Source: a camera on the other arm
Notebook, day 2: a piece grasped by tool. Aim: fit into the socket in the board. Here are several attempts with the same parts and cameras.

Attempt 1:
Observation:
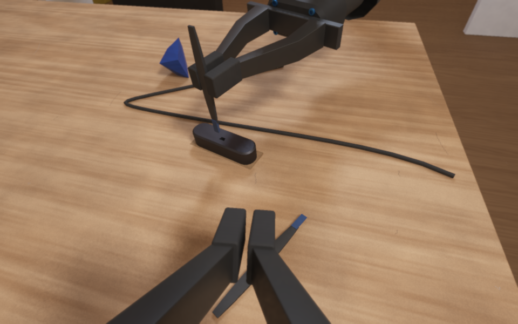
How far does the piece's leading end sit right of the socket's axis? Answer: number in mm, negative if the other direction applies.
-2

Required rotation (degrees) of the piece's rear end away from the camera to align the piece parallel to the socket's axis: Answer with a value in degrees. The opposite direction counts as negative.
0

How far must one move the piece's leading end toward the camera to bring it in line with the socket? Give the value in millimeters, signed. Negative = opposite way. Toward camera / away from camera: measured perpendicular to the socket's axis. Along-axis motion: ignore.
-2
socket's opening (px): [222, 138]
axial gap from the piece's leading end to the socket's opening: 11 mm

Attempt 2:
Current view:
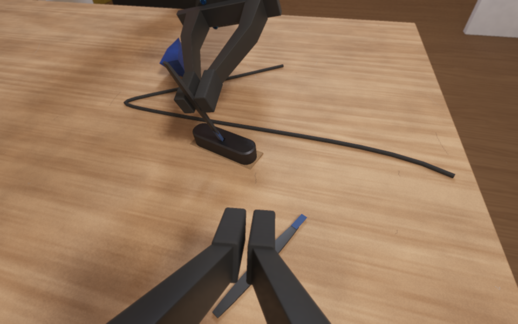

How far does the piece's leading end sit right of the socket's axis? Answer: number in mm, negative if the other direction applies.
-1

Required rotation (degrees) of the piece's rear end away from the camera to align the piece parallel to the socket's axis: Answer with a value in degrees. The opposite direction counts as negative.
6

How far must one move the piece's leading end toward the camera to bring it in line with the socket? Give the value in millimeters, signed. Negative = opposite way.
-1
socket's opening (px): [222, 138]
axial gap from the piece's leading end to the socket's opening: 1 mm

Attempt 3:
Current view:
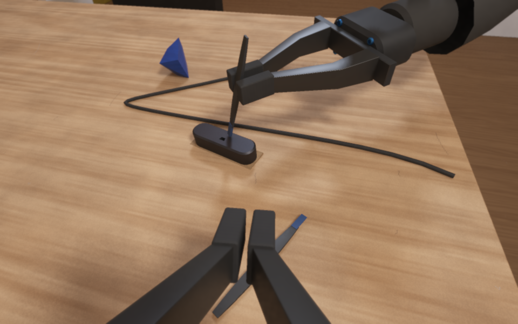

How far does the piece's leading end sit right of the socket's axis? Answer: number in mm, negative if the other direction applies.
6

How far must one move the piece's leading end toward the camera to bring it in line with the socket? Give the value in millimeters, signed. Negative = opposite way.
1
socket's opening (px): [222, 138]
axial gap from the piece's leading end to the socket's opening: 1 mm

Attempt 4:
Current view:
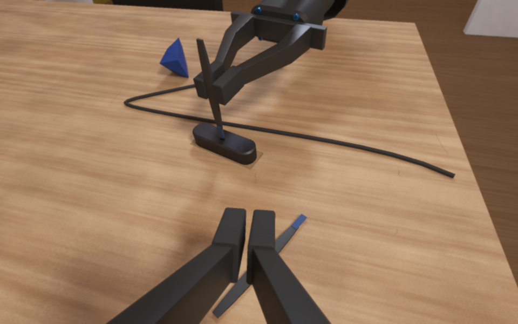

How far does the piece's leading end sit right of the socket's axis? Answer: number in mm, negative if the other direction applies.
0

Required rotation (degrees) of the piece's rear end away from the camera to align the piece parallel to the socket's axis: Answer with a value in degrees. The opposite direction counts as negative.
0

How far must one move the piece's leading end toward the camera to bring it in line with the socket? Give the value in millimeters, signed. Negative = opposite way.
0
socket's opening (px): [222, 138]
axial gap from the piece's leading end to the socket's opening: 2 mm

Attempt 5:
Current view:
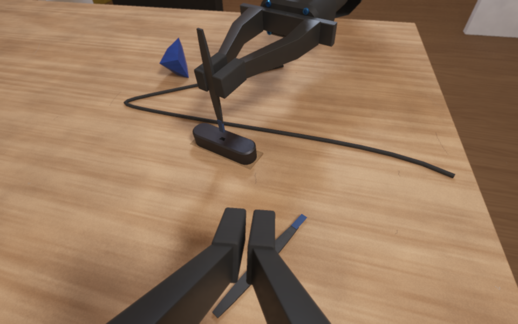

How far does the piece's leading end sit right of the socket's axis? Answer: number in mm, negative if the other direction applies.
1

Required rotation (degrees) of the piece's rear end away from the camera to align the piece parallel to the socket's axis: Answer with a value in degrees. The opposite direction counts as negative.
0

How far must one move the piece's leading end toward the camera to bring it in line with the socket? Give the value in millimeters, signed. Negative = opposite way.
0
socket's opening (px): [222, 138]
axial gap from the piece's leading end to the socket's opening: 8 mm

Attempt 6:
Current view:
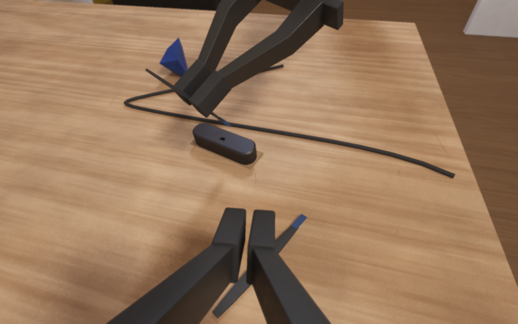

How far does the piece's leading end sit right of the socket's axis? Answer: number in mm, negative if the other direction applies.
7

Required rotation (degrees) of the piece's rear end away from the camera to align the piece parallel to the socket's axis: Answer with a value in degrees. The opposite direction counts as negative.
18

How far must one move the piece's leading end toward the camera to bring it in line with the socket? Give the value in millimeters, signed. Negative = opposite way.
-2
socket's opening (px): [222, 138]
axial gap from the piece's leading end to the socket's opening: 14 mm

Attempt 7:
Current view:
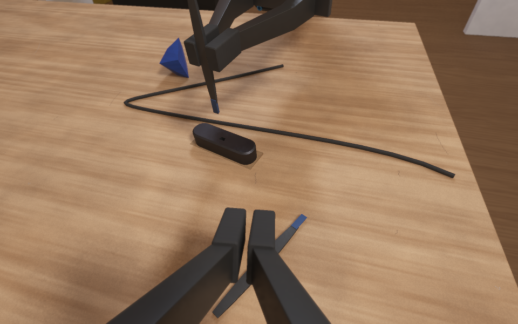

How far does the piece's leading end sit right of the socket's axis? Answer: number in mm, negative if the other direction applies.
0

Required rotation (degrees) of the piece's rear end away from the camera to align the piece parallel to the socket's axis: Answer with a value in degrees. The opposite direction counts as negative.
0

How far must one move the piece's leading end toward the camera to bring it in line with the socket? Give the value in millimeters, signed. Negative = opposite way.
-2
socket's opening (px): [222, 138]
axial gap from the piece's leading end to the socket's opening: 28 mm

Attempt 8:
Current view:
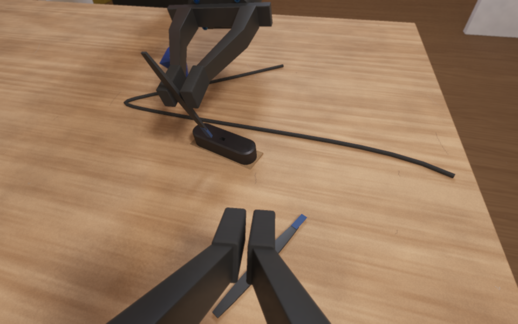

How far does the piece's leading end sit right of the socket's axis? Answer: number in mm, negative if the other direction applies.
-9

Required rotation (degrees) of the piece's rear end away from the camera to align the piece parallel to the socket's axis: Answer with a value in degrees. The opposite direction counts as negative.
3

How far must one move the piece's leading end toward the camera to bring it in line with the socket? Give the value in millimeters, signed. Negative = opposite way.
-1
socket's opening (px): [222, 138]
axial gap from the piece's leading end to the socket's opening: 7 mm
